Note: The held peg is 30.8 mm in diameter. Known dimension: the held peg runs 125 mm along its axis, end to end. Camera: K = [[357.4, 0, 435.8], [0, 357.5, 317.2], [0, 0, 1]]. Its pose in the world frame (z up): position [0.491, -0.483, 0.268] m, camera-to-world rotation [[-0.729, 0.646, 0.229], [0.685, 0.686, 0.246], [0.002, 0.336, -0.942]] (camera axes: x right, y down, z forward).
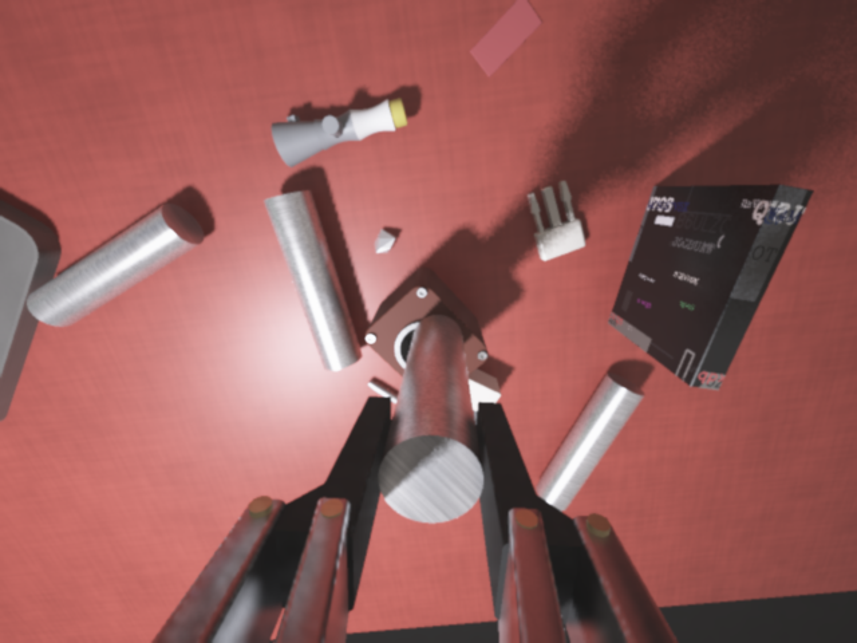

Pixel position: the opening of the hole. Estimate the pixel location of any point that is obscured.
[424, 349]
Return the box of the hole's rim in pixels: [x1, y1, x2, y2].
[399, 327, 448, 371]
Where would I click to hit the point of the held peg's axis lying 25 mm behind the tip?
[437, 353]
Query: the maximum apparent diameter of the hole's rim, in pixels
49
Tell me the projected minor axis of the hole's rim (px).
44
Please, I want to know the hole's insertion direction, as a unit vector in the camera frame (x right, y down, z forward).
[0.00, -0.34, 0.94]
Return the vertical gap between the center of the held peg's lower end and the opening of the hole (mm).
1.1
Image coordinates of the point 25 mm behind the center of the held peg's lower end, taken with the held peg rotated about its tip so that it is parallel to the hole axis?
[438, 355]
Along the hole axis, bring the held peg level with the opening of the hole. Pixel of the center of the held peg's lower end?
[437, 337]
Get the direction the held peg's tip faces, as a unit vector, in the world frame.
[0.02, 0.06, -1.00]
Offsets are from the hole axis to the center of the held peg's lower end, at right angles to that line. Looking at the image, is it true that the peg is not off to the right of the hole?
No
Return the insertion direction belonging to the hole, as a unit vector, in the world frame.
[0.00, 0.00, -1.00]
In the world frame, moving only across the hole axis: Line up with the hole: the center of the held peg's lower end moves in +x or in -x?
+x
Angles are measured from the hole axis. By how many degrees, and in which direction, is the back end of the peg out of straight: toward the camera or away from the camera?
3°, toward the camera
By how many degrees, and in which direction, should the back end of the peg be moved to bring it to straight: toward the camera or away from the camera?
3°, away from the camera
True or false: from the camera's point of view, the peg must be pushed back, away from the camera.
True
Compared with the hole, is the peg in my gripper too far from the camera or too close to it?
It's too close to the camera.
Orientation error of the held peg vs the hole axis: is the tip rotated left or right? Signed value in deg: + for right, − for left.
+1
